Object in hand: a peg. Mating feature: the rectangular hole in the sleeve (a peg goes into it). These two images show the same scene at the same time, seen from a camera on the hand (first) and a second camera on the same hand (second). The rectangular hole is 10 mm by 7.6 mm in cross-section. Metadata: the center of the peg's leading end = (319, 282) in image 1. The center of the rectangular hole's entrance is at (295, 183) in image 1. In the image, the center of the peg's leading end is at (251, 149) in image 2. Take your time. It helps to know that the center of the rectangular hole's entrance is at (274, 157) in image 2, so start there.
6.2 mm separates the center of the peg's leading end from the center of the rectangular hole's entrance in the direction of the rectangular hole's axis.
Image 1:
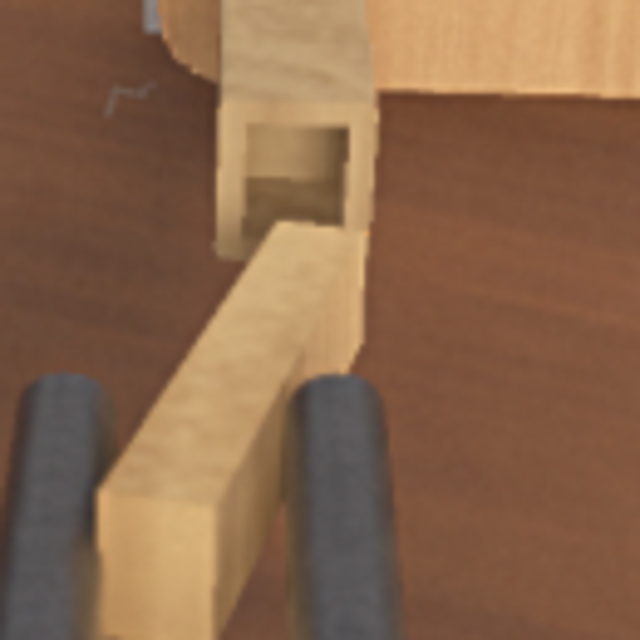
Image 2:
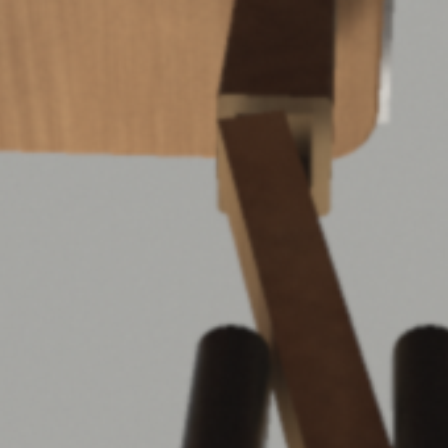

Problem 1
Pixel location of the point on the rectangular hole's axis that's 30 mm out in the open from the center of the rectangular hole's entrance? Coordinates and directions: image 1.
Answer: (305, 441)

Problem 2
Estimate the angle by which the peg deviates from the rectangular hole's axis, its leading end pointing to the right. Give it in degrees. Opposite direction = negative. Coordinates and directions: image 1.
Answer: +13

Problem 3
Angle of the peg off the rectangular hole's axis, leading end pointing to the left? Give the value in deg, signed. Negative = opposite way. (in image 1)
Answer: -13

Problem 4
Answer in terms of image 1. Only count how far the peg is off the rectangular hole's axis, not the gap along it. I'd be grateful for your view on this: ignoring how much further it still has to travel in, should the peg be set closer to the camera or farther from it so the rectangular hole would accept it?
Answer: closer

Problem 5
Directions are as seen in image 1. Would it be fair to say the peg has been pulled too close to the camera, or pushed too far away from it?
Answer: pushed

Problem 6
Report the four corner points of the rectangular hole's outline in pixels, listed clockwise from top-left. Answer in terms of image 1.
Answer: (246, 123), (350, 126), (343, 241), (241, 238)

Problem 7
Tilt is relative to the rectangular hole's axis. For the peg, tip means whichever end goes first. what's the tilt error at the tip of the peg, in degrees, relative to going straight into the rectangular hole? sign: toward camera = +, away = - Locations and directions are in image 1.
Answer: -13°

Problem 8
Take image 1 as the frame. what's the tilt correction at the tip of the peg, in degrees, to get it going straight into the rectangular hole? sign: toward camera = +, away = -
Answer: +13°

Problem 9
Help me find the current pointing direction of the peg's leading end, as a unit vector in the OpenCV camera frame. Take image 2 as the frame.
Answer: [-0.24, -0.63, 0.74]

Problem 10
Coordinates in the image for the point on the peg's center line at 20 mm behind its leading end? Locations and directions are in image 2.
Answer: (295, 302)

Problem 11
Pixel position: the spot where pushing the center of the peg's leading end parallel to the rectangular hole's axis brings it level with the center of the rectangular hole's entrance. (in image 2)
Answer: (255, 117)

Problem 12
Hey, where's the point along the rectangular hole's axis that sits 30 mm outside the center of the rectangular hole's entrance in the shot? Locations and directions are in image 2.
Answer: (255, 342)

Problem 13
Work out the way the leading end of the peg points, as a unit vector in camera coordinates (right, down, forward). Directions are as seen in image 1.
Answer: [0.24, -0.27, 0.93]

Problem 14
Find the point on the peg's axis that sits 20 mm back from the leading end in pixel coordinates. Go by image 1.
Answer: (253, 399)

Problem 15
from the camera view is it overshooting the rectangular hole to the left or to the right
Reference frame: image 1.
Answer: to the right

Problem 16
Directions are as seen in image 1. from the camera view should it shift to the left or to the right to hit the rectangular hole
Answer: to the left

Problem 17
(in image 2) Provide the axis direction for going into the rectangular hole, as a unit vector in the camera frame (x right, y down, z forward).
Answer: [0.00, -0.47, 0.88]

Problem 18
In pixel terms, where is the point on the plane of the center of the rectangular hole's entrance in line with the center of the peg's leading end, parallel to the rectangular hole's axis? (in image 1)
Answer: (317, 235)

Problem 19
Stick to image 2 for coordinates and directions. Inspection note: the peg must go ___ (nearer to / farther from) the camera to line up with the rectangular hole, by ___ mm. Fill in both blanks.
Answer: Farther from, 4.3 mm

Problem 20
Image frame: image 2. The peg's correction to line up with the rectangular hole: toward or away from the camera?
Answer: Away

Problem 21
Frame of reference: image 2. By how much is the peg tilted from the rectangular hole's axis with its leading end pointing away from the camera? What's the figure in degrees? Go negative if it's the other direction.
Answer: -10

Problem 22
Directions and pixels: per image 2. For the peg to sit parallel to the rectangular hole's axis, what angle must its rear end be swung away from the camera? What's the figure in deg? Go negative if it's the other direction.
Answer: -10
